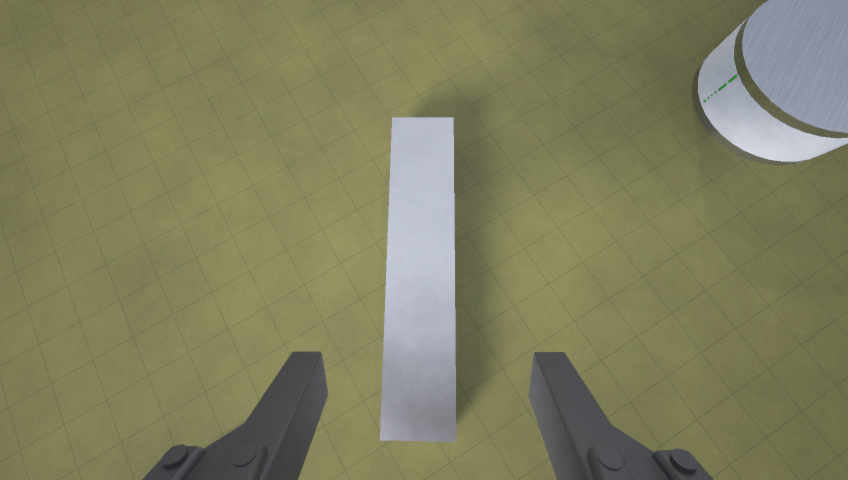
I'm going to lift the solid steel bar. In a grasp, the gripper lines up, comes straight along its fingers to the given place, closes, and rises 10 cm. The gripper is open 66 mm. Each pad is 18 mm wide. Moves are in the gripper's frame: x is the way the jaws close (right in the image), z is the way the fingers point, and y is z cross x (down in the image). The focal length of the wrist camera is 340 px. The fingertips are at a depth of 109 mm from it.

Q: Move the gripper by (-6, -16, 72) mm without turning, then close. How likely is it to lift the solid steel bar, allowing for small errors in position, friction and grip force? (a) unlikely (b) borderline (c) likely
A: b
